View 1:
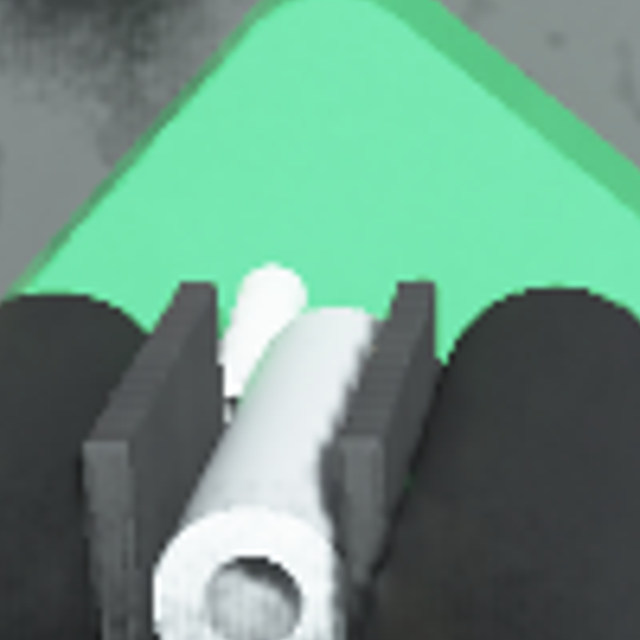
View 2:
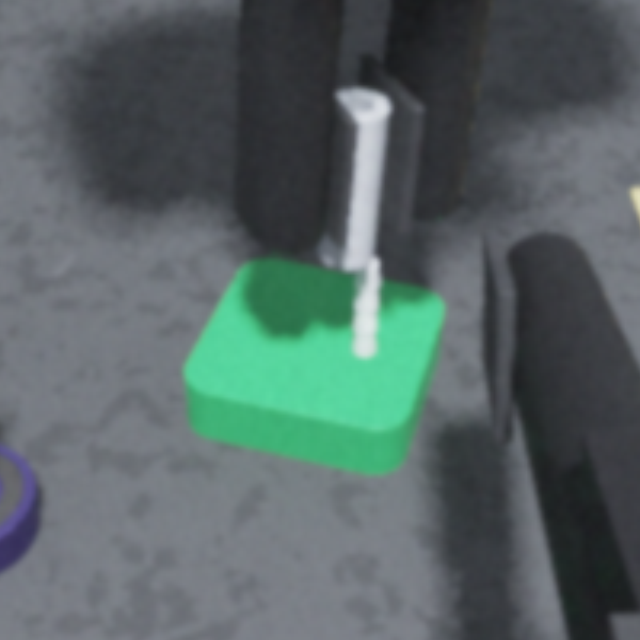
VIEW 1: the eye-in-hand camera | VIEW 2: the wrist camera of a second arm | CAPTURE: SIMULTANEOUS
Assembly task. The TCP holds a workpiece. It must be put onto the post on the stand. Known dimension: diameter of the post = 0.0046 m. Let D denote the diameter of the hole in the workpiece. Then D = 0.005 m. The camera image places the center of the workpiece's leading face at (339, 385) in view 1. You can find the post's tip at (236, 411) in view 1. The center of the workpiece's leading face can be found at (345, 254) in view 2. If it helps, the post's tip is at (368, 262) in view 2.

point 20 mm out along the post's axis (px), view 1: (197, 535)
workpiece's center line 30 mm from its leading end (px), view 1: (260, 584)
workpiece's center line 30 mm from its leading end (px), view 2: (358, 116)
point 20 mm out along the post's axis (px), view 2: (371, 178)
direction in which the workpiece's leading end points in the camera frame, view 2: [-0.11, 0.82, 0.56]
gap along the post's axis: 7.7 mm
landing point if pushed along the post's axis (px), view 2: (344, 285)
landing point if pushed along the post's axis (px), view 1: (349, 343)

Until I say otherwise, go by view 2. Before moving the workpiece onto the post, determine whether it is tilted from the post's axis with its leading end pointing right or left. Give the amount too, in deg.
left, 3°

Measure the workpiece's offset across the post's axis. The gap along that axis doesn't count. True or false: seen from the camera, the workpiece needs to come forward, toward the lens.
False

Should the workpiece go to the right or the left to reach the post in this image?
The right

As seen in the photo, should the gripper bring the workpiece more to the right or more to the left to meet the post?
It should bring it more to the right.

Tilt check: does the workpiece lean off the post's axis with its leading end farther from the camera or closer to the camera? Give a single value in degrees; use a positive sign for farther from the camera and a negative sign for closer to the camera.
-1

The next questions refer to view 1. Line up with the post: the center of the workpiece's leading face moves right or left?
left
